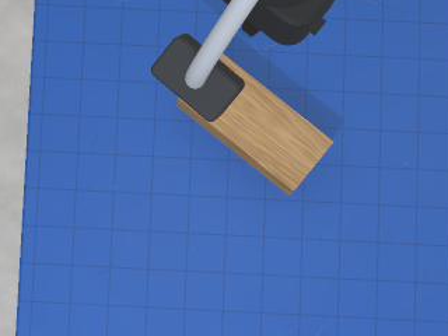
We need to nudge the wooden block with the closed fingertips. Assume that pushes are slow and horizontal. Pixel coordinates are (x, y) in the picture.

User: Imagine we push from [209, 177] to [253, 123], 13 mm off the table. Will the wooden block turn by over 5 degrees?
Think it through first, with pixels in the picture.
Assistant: In the picture, it goes mostly up.
The center of mass is at [253, 123].
The push's line passes through the center of mass.
Pushing up, through the center of mass, slides it with almost no turn.
Answer: No.
